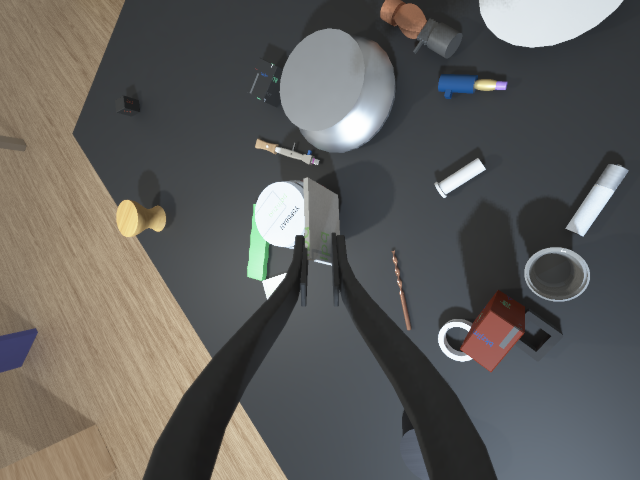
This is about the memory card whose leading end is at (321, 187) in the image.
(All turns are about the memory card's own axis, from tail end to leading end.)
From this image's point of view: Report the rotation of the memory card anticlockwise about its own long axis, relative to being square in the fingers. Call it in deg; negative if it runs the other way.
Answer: 32
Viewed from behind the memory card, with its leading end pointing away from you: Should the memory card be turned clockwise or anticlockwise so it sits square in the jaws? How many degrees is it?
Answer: Clockwise, 32 degrees
